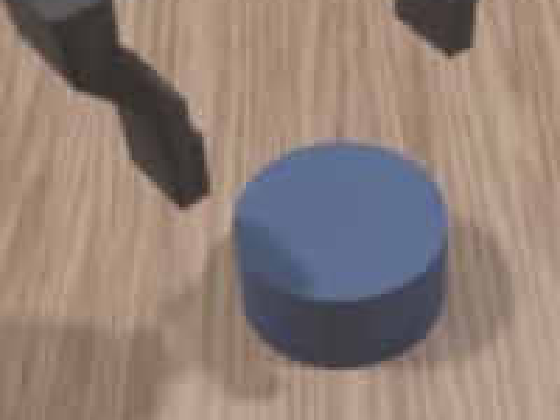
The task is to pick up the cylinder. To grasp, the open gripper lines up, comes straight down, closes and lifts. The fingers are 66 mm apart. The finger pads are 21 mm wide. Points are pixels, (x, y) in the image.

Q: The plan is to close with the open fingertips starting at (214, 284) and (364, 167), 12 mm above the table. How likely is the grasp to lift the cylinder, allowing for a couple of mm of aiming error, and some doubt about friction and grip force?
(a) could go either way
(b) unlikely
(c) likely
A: a
